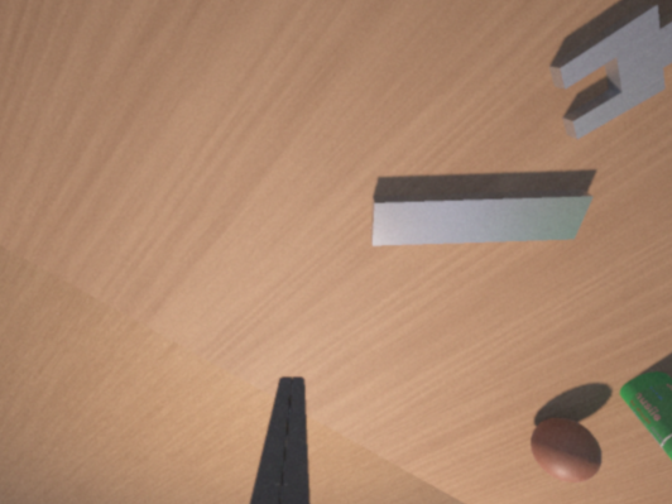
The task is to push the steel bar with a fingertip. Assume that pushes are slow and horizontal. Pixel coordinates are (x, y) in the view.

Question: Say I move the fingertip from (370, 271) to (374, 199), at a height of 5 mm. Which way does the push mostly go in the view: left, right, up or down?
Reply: up

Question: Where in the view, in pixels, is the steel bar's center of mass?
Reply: (474, 218)

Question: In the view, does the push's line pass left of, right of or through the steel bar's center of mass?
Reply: Left of it

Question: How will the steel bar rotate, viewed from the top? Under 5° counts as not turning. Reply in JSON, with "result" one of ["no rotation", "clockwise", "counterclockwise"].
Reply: {"result": "clockwise"}
